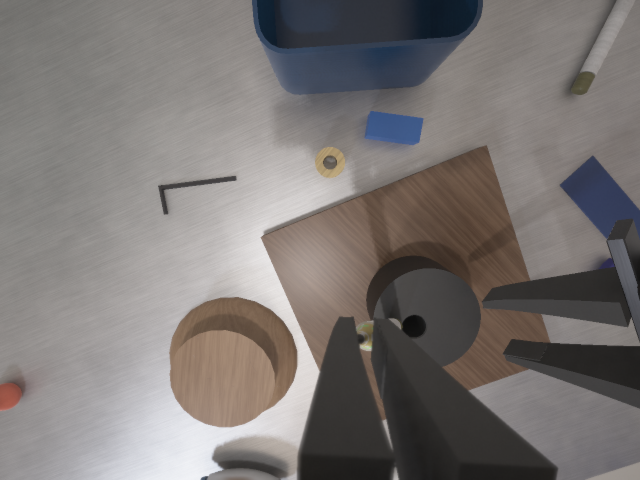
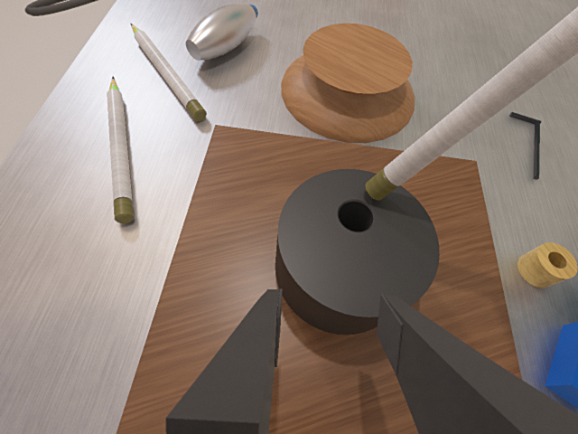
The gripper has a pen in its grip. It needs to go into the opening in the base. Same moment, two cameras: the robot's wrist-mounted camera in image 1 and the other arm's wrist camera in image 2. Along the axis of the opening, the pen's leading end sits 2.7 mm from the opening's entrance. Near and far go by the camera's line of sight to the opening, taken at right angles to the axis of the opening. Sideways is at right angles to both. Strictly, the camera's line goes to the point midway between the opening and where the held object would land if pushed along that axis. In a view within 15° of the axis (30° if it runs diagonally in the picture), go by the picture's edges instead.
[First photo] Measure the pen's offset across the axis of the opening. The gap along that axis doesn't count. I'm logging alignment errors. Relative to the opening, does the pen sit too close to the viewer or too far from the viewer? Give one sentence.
It sits too close to the viewer.
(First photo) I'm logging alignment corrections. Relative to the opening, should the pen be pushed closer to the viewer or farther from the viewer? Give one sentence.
It should be pushed farther from the viewer.
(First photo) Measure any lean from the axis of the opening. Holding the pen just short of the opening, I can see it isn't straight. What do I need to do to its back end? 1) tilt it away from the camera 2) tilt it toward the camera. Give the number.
1
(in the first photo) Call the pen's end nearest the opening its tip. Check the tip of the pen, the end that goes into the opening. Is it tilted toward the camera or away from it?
Away from it
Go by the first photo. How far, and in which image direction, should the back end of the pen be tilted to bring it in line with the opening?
4° to the right
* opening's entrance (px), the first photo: [414, 326]
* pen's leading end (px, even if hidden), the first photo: [394, 326]
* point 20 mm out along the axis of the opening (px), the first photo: [422, 340]
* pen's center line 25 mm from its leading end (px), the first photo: [390, 327]
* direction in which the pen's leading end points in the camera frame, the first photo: [0.30, 0.21, 0.93]
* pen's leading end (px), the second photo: [372, 191]
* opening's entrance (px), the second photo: [356, 215]
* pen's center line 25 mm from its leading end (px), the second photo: [414, 158]
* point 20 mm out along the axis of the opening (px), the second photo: [368, 190]
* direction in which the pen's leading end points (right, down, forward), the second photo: [-0.50, 0.48, 0.72]
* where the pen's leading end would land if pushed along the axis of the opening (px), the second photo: [370, 195]
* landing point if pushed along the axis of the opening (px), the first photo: [393, 324]
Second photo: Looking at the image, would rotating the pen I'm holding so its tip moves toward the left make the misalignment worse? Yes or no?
Yes
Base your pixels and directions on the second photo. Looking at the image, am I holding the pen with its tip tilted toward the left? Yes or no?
Yes
